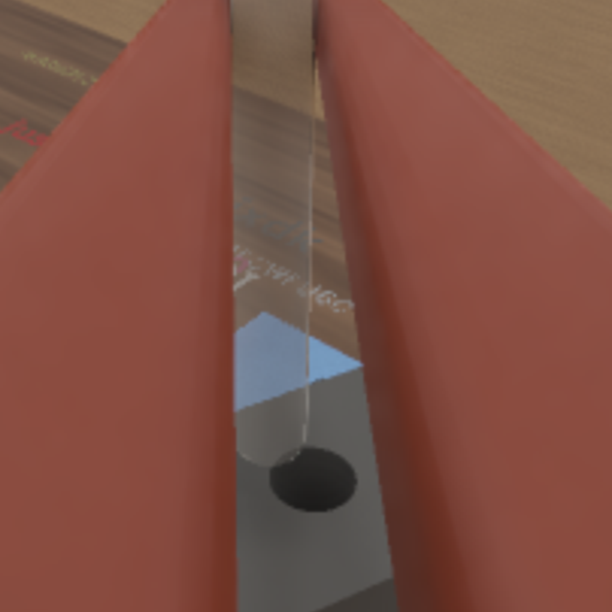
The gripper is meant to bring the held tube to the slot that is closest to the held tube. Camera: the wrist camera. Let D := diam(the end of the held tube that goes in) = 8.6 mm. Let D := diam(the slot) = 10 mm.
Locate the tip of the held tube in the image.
(268, 438)
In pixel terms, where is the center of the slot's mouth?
(312, 478)
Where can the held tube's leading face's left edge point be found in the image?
(234, 437)
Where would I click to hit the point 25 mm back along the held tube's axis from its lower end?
(270, 250)
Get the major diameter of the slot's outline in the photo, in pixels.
88 px
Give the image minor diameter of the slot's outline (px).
64 px
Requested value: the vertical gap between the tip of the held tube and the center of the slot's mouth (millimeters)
5.3 mm
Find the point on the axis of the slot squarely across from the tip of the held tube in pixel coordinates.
(313, 438)
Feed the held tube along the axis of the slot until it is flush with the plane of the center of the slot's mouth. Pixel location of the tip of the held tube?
(268, 478)
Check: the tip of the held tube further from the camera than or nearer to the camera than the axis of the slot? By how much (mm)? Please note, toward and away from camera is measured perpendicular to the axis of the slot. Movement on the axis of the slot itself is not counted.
Nearer, 0.3 mm
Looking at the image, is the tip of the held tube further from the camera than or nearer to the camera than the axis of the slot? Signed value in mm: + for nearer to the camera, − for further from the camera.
0.3
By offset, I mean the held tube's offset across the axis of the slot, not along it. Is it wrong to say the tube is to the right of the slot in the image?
Yes
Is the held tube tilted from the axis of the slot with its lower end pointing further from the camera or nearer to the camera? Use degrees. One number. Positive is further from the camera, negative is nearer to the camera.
4
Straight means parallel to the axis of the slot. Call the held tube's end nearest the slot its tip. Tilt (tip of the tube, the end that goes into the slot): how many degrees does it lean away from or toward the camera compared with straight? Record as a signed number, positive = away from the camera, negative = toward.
4°
